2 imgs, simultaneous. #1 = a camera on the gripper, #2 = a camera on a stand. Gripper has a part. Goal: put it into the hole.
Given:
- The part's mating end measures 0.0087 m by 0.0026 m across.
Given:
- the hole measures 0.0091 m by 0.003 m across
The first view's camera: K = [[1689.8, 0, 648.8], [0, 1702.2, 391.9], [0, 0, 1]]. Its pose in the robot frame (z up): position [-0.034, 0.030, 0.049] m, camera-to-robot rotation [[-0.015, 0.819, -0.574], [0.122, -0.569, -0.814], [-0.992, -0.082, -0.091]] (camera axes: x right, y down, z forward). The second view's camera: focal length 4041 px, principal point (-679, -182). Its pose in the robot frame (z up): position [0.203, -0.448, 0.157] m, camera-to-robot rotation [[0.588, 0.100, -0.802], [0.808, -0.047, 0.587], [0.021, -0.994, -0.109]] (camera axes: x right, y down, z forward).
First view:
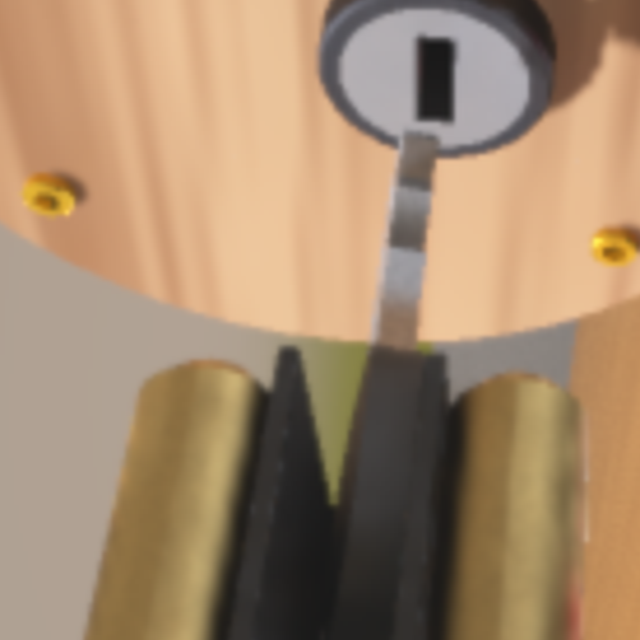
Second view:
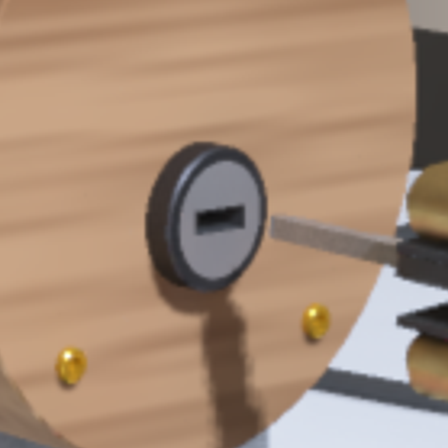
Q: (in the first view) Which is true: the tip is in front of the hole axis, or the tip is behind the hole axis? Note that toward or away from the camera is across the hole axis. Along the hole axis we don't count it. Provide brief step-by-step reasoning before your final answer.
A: The first view: tip at (417, 143), hole at (435, 80)
The second view: tip at (277, 225), hole at (219, 219)
Let g be the gap along the axis, d the offset away from the first view's camera, and s the offset to the right in the first view
s ≈ -0.8 mm
In the first view it looks 4.8 mm out along the axis: 0.71 g + 0.71 d = 4.8
In the second view it looks 6.8 mm out along the axis: 0.77 g - 0.63 d + 0.12 s = 6.8
Solving: g = 8.0 mm, d = -1.2 mm
Final answer: in front
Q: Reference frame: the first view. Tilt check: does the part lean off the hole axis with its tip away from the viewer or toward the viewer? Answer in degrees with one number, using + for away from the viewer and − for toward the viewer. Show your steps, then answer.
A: If it were straight, the part would be seen about 47° from end-on
It's seen about 47° from end-on
Its tail end leans 47 - 47 = 0°
Final answer: 0
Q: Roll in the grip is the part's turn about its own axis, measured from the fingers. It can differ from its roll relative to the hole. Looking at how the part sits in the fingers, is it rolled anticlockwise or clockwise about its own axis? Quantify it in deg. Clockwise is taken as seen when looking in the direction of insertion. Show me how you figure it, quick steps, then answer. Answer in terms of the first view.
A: Across its tip, its midline runs from (399, 139) to (434, 146)
Square in the fingers, that would run from (399, 142) to (434, 144)
So it's rolled about 13° clockwise
Final answer: clockwise, 13°
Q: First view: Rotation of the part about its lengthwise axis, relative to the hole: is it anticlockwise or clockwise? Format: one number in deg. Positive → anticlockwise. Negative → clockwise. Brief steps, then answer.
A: Across its tip, its midline runs from (399, 139) to (434, 146)
Matched to the hole, that would run from (399, 141) to (434, 145)
So it's rolled about 9° clockwise
Final answer: -9
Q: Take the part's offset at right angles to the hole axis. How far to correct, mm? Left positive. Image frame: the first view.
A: -0.8 mm
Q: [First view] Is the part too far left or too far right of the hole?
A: left
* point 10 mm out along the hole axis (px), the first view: (423, 176)
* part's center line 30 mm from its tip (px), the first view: (373, 487)
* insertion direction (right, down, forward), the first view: [0.02, -0.82, 0.57]
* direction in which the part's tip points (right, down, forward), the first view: [0.02, -0.82, 0.57]
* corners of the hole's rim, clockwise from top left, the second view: (195, 211), (245, 204), (244, 228), (194, 235)
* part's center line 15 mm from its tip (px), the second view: (374, 247)
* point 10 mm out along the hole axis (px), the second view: (282, 234)
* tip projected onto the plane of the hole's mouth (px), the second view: (227, 213)
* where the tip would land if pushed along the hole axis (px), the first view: (426, 67)
